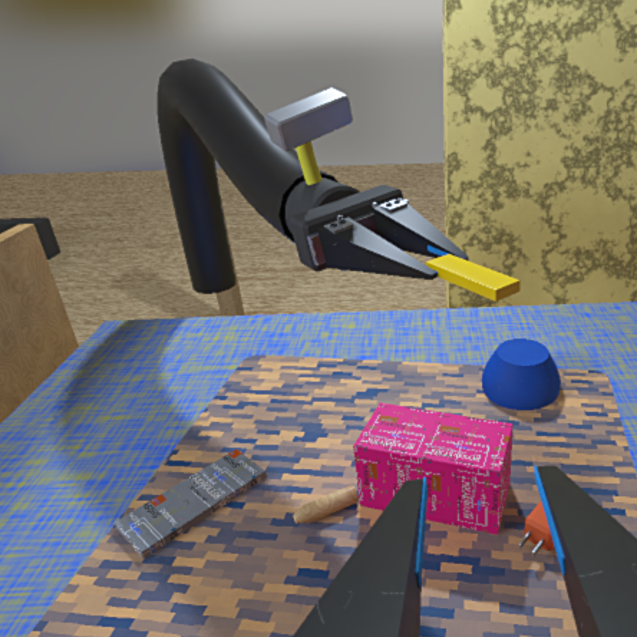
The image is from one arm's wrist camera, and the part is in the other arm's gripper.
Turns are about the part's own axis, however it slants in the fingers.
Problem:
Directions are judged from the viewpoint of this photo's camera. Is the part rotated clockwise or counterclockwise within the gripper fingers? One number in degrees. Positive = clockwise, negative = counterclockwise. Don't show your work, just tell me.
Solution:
6
